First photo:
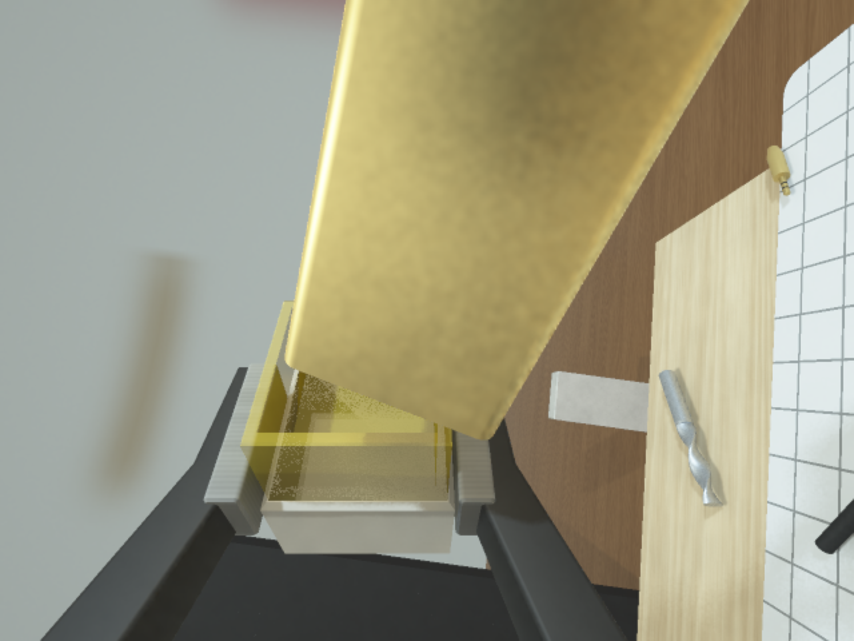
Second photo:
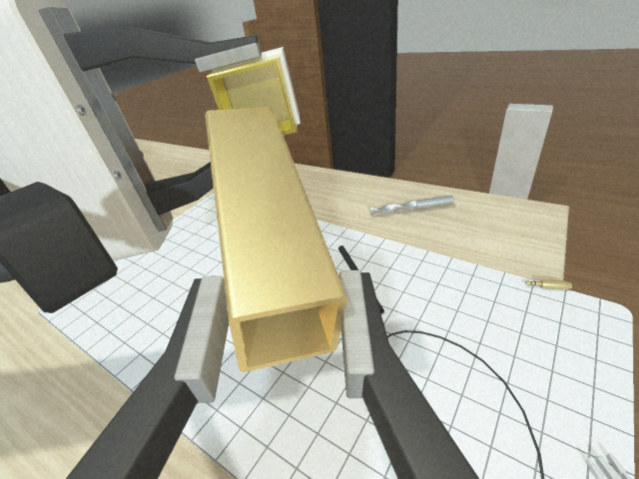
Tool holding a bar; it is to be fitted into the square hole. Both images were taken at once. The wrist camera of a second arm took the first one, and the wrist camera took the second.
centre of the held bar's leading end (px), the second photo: (242, 139)
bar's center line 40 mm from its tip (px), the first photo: (512, 65)
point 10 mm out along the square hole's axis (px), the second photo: (251, 109)
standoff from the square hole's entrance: 15 mm
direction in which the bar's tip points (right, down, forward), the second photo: [-0.26, -0.70, 0.67]
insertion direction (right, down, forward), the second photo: [-0.05, -0.52, 0.85]
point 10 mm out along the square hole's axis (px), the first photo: (350, 325)

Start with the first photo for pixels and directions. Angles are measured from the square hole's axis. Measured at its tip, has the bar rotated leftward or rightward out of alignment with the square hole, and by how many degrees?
Leftward, 17.8°
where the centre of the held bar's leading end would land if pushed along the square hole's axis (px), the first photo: (412, 395)

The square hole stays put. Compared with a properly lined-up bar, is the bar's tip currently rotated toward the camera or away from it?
The tip is rotated 6.7° toward the camera.

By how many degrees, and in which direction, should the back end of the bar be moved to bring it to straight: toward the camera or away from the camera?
6.7°, toward the camera
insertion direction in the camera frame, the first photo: [0.00, 0.71, 0.71]

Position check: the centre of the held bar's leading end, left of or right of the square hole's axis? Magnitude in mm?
right, 10 mm

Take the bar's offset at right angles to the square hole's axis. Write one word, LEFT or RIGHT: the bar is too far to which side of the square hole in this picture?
RIGHT

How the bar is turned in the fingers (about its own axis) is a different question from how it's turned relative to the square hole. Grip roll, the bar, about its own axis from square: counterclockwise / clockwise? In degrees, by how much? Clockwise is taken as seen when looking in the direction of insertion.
clockwise, 5.9°
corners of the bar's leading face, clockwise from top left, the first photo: (353, 264), (506, 323), (492, 445), (278, 362)
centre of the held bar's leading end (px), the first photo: (411, 339)
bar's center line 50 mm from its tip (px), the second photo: (258, 206)

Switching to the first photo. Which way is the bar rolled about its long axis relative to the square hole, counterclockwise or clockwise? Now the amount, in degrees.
clockwise, 13.9°

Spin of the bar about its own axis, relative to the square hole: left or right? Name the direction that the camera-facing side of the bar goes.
left
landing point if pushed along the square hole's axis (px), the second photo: (245, 130)

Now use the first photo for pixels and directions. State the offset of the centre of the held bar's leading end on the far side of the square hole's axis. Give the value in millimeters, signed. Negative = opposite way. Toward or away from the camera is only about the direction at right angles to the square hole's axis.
-9
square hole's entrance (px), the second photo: (253, 105)

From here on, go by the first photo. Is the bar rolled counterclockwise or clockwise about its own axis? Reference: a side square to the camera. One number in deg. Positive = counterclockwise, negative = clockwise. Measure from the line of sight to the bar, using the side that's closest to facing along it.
-1.1
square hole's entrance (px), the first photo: (356, 362)

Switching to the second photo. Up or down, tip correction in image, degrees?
Down 14.4°

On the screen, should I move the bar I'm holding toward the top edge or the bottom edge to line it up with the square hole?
top

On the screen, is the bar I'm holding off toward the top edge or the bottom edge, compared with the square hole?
bottom

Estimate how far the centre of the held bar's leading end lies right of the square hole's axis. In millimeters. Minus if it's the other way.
-5

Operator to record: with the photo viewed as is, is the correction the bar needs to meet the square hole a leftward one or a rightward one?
Rightward
